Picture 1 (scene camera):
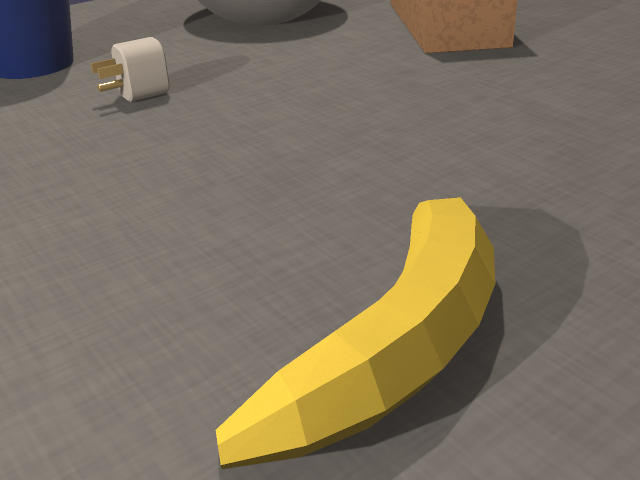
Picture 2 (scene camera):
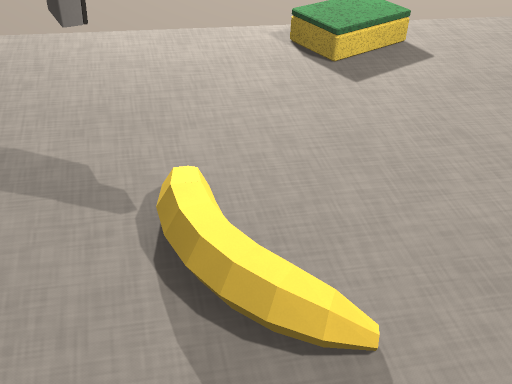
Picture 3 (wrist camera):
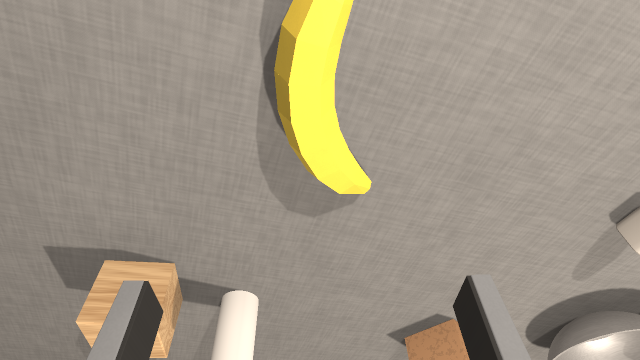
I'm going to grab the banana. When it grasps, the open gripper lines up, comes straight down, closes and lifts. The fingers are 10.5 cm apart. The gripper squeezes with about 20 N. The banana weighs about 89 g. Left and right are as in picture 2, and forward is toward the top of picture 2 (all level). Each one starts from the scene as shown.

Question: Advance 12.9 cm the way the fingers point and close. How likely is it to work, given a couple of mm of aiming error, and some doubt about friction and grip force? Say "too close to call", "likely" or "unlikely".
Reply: likely

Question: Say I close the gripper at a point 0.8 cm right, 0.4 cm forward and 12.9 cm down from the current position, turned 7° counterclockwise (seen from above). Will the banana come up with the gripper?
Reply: Yes

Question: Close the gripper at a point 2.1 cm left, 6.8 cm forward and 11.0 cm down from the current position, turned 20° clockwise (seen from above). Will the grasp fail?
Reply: Yes

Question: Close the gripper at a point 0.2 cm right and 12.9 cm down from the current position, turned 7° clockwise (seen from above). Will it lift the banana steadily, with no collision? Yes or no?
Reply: Yes

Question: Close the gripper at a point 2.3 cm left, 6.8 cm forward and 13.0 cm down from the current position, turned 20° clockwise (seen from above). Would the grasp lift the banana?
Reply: Yes.
